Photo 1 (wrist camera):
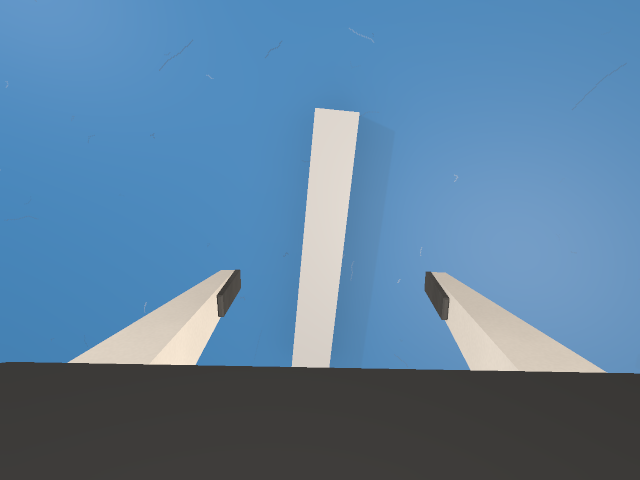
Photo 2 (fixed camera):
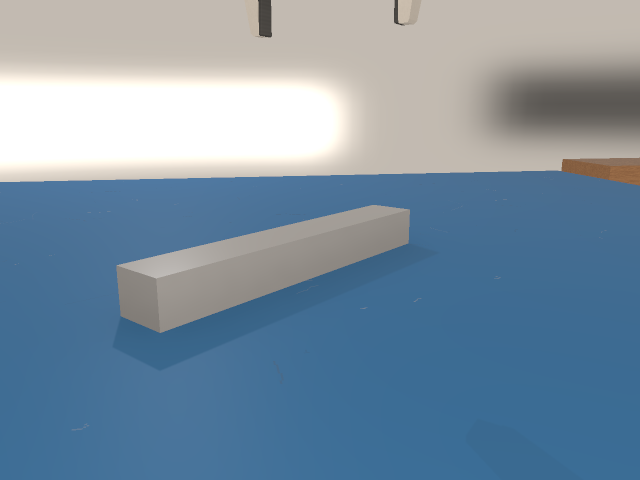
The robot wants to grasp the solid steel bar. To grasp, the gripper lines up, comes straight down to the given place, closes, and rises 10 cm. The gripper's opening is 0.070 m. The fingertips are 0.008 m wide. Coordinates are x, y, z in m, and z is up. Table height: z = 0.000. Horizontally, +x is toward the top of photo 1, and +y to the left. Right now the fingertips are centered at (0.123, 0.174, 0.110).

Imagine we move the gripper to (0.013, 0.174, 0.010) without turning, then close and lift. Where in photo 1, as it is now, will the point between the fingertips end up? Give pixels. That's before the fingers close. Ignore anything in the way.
(331, 375)

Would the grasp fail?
Yes
